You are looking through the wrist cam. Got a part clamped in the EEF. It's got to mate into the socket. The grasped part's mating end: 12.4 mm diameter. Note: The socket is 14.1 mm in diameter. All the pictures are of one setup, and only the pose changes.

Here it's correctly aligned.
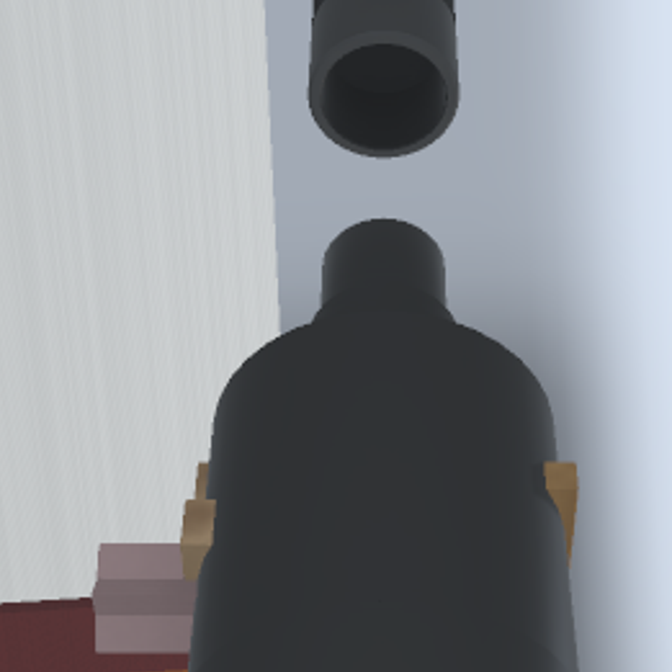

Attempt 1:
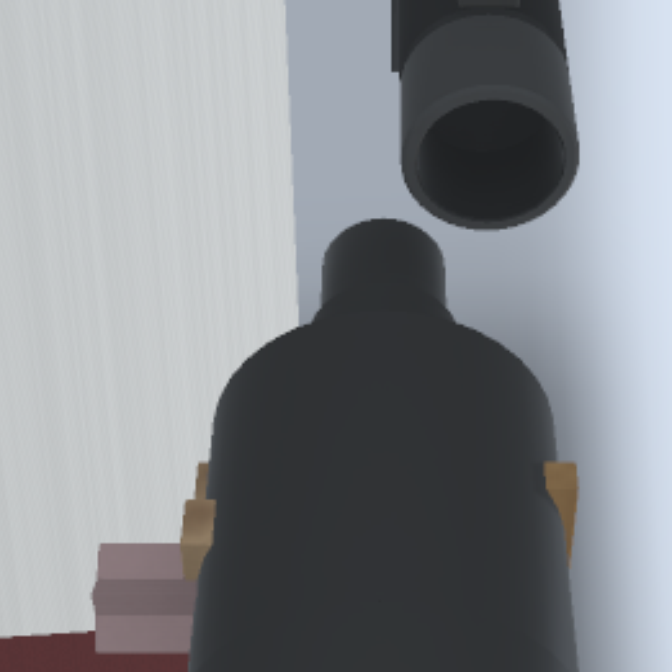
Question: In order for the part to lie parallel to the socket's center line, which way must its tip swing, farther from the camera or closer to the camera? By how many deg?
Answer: 0 degrees

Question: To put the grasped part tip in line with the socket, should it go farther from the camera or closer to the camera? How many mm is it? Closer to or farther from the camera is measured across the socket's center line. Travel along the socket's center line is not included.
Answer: 12.0 mm closer

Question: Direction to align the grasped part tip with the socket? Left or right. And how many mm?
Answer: 10.9 mm right
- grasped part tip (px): (383,264)
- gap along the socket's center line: 0.1 mm

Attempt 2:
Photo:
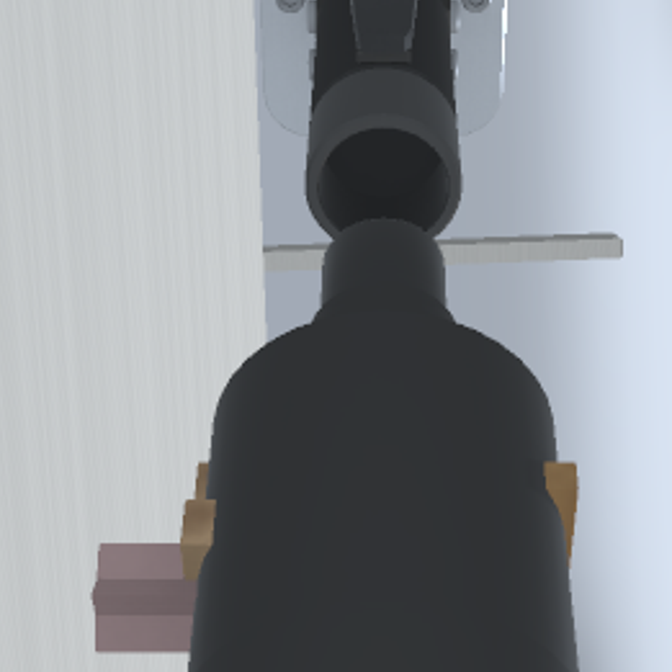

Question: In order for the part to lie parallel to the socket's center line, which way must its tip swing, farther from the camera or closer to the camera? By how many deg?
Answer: 10 degrees farther

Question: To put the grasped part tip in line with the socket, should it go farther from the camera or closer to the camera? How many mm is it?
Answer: 0.0 mm

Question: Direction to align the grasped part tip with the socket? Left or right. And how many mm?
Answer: 0.0 mm
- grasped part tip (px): (383,264)
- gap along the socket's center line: 16.9 mm

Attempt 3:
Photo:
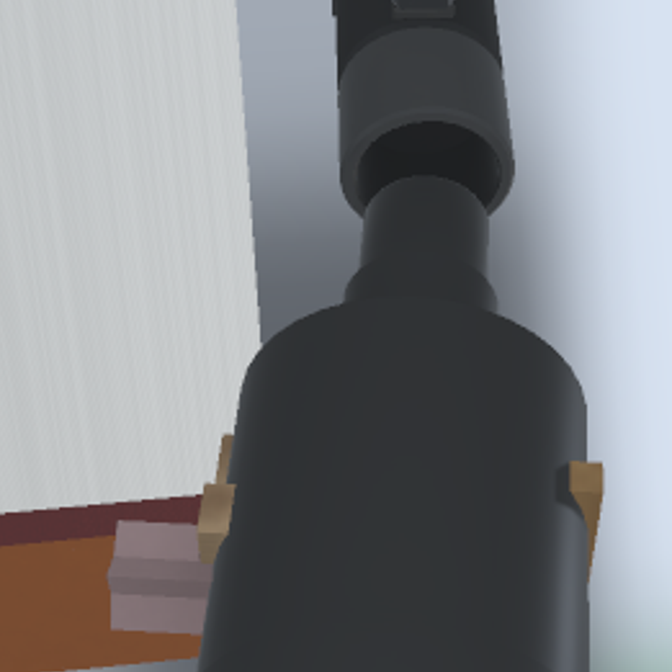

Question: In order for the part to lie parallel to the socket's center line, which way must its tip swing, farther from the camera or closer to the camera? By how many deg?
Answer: 0 degrees

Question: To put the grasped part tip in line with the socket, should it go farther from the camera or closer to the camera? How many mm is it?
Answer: 3.1 mm closer

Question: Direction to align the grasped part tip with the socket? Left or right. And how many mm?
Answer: 0.4 mm right
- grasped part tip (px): (426,220)
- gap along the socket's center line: 2.8 mm

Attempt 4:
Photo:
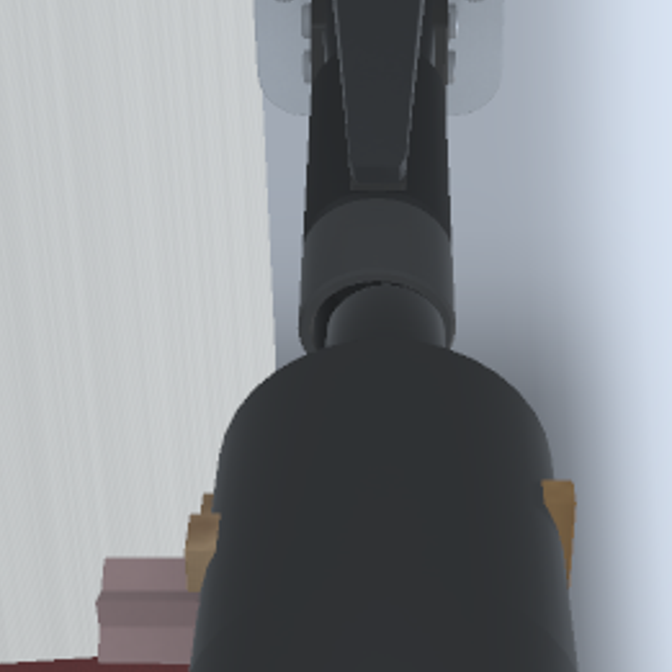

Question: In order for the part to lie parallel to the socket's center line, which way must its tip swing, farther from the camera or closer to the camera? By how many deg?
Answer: 9 degrees closer

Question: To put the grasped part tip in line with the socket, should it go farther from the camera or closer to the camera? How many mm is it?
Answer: 5.5 mm farther

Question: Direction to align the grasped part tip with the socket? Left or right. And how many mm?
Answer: 1.0 mm left
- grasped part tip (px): (386,333)
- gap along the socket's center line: 6.4 mm
